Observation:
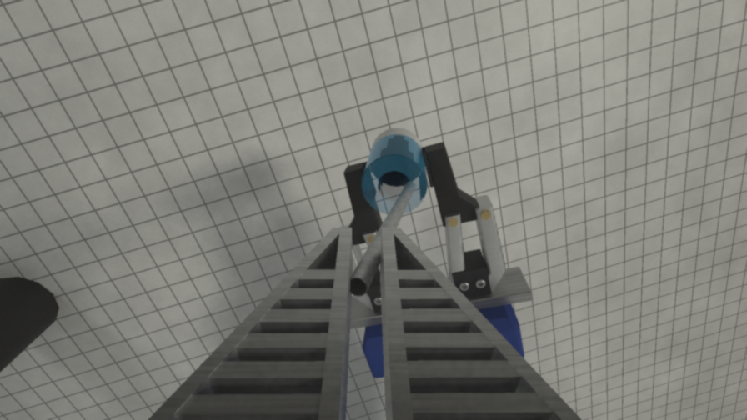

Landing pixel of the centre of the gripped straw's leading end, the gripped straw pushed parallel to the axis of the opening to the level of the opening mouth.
x=410, y=184

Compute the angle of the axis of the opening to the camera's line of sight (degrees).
23°

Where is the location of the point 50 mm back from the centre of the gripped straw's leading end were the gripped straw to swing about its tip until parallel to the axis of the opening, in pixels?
x=411, y=256

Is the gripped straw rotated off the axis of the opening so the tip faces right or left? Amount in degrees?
right, 8°

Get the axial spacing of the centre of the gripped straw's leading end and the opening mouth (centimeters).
0.2 cm

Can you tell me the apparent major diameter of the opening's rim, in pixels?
33 px

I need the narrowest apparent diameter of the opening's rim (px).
30 px

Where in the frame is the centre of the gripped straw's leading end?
x=410, y=186

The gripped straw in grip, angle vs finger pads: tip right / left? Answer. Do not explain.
right

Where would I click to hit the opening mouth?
x=394, y=186

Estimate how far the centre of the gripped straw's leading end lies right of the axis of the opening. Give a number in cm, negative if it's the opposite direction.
0.7

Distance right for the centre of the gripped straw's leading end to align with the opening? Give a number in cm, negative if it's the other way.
-0.7

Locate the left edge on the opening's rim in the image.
x=377, y=185

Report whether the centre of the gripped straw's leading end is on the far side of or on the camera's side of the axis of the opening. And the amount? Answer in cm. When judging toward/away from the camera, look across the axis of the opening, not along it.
camera's side, 0.1 cm

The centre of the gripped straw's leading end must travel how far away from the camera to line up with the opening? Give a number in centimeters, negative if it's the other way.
0.1

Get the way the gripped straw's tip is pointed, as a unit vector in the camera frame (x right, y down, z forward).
[0.22, -0.29, 0.93]

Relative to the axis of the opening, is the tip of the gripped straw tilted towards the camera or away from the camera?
away

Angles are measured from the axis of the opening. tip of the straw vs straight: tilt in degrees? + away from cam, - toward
+9°
